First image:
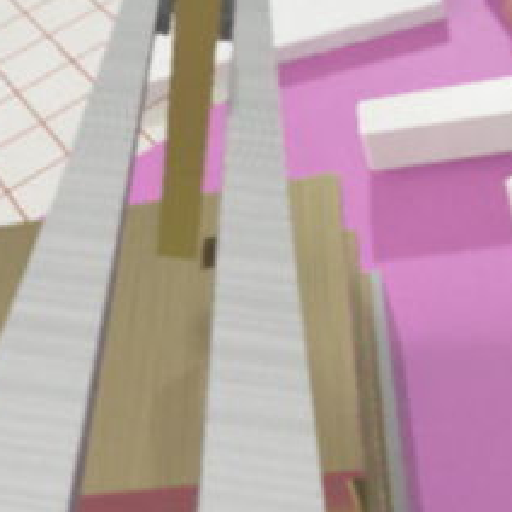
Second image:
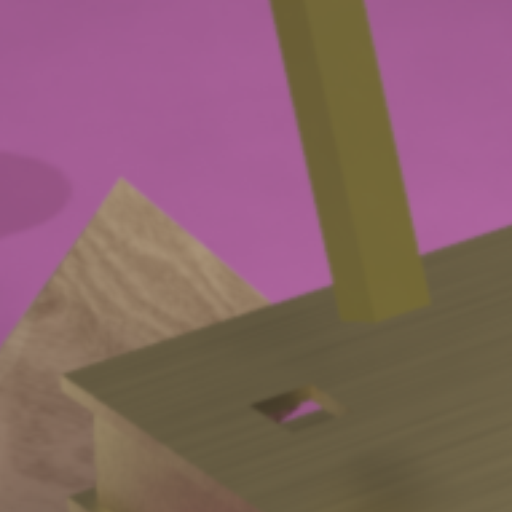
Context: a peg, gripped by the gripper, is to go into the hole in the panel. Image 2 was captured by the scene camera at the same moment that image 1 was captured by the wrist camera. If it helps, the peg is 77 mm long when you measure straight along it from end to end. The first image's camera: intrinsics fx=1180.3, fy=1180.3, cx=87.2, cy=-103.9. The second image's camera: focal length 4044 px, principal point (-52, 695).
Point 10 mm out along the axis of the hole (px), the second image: (299, 328)
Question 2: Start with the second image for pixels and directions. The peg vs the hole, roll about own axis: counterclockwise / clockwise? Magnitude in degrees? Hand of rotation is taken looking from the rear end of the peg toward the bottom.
1.3° clockwise
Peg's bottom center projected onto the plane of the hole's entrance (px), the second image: (386, 404)
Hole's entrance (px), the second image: (301, 408)
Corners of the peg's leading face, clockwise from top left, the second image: (340, 320), (395, 302), (431, 304), (375, 322)
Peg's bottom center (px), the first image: (178, 243)
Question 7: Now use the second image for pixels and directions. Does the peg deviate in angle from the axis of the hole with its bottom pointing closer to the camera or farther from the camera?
Closer
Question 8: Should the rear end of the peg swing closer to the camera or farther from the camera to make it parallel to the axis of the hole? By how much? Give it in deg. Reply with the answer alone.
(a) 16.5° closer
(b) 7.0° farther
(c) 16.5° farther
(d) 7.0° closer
a
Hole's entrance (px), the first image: (222, 250)
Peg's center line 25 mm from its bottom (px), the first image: (186, 141)
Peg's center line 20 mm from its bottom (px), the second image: (346, 136)
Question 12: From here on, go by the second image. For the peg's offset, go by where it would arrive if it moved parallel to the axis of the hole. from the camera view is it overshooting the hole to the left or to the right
to the right
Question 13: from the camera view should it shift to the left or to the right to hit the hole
to the left
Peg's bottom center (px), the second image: (385, 312)
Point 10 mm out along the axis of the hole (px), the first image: (208, 214)
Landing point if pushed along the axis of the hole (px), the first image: (195, 286)
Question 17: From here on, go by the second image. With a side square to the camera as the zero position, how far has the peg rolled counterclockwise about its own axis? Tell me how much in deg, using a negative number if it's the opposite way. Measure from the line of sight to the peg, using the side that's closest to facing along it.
30.7
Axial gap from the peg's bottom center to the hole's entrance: 11.5 mm
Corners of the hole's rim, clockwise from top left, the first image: (202, 238), (243, 232), (243, 264), (200, 270)
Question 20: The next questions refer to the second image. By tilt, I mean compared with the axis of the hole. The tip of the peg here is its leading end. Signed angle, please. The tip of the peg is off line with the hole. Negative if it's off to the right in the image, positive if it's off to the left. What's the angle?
-11.5°
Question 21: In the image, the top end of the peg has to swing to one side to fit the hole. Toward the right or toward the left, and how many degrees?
Toward the right, 11.5°
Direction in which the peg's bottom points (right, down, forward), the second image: [0.24, 0.94, 0.24]
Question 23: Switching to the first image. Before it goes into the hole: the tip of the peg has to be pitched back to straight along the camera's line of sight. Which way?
Toward the lens
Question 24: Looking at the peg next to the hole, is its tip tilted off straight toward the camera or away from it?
Its tip is tilted off away from the camera.
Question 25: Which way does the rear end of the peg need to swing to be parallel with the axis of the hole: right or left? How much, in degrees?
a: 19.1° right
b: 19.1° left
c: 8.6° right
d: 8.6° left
b
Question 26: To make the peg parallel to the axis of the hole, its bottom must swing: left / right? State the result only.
Right
